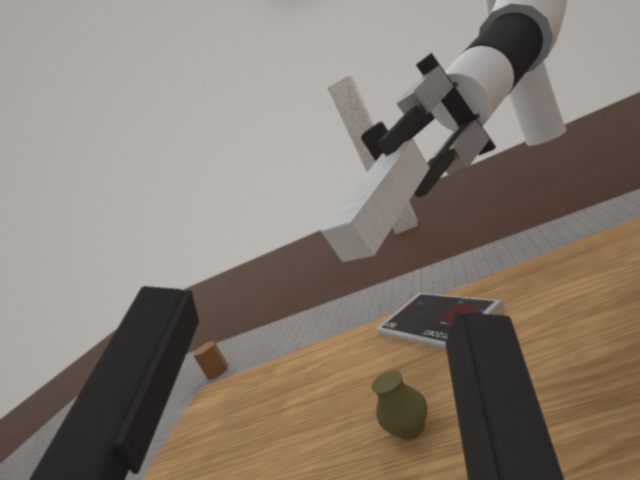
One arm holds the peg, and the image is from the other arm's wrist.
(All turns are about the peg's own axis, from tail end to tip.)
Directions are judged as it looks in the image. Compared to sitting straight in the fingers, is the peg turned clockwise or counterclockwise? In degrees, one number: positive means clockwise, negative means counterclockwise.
7.6
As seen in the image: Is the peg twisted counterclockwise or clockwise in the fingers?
Clockwise
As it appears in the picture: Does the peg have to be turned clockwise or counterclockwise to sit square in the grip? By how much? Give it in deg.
7.6° counterclockwise
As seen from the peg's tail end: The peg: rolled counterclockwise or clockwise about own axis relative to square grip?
Counterclockwise
